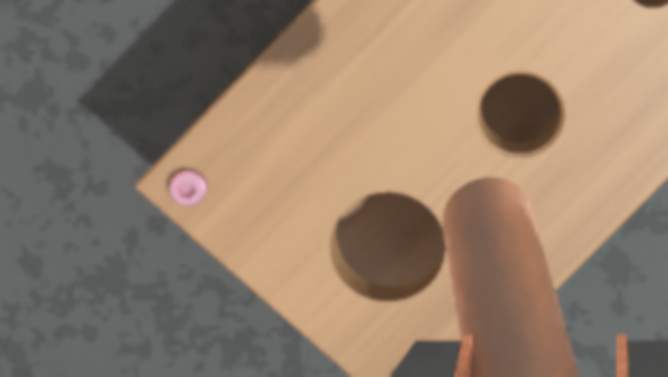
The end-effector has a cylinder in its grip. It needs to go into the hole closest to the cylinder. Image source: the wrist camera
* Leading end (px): (487, 216)
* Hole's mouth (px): (519, 114)
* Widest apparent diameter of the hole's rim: 83 px
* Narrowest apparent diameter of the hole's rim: 80 px
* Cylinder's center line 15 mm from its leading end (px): (506, 306)
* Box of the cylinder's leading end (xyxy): [442, 177, 531, 255]
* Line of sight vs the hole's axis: 17°
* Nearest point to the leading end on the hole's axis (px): (510, 244)
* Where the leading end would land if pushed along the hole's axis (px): (502, 94)
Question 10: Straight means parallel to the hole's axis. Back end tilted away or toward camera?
away
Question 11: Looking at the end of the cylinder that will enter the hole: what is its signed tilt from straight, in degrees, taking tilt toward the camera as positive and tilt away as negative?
10°
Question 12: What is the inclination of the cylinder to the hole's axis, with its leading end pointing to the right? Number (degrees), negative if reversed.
-10
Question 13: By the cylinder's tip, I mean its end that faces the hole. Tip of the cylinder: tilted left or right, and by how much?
Left by 10°
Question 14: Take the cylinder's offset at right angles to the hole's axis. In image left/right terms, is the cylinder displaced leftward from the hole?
Yes
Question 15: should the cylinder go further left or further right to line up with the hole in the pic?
further right
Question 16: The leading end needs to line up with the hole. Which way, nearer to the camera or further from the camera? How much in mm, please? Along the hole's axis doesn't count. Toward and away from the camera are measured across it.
Further, 2.7 mm
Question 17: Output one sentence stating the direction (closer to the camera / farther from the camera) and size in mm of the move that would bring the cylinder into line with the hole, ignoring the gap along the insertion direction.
Move it 2.7 mm farther from the camera.
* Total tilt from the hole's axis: 15°
